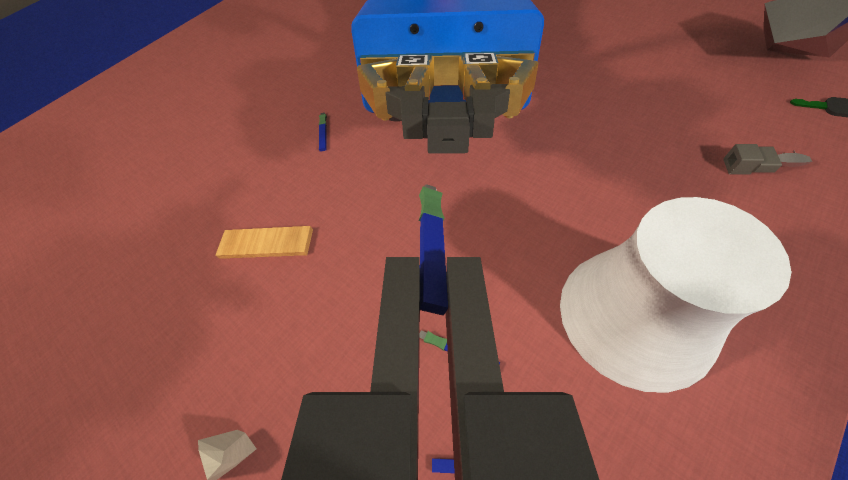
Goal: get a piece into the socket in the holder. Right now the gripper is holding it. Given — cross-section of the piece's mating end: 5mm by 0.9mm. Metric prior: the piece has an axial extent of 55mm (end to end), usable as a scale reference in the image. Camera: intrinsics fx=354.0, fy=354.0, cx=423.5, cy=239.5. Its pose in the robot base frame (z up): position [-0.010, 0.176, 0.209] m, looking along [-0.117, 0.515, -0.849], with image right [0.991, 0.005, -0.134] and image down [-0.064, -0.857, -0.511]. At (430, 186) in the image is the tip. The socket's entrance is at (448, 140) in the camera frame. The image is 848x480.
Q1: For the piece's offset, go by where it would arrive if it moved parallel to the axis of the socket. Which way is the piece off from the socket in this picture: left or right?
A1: left

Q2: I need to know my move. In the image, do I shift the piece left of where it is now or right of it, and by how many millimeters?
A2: Right of it, 6.7 mm

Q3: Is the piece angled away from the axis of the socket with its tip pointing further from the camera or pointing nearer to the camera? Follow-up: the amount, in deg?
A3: 4° further

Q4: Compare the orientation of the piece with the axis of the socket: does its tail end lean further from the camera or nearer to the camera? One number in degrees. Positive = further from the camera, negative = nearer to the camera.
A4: -4

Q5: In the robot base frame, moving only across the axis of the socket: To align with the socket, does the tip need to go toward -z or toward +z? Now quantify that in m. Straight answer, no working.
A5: 0.0018 m +z

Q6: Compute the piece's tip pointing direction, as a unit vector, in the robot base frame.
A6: [-0.05, 0.95, -0.31]

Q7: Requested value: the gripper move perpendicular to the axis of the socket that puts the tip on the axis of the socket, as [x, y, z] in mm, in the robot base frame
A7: [6.9, 0.5, 1.8]

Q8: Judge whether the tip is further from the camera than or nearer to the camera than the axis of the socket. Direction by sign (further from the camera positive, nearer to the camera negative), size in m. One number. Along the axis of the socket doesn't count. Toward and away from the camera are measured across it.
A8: +0.0025

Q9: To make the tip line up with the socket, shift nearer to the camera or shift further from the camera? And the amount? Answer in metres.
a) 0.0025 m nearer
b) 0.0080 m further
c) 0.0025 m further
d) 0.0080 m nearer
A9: a

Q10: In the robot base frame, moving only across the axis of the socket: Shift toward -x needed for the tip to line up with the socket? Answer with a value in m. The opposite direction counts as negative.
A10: -0.0069

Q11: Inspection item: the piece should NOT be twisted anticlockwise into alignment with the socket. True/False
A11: False

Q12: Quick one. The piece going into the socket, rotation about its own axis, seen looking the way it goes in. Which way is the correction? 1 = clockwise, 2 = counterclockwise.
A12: 2

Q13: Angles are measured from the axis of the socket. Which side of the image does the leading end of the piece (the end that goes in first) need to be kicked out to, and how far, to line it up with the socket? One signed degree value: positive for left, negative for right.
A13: -2°

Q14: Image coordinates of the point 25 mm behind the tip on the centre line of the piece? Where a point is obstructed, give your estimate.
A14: (431, 230)

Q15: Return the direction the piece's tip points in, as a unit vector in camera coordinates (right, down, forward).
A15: [0.00, -0.65, 0.76]

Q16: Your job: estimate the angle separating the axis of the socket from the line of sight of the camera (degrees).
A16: 29

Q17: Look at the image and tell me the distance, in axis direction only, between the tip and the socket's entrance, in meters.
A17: 0.0288

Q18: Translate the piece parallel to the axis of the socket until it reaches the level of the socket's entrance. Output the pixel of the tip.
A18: (432, 145)
